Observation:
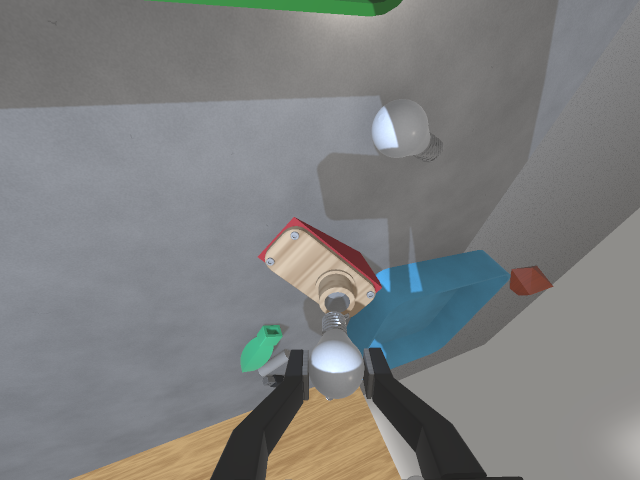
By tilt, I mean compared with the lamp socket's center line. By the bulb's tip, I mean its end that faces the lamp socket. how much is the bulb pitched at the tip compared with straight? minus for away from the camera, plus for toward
+2.4°
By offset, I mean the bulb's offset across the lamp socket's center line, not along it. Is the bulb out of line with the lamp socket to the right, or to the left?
left
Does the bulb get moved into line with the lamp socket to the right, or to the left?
right
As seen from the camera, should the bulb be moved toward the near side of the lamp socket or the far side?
near
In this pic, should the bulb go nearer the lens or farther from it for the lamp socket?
Nearer
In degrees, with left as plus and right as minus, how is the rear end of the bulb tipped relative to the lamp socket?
+2.0°
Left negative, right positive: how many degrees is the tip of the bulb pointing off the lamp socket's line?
2.0°
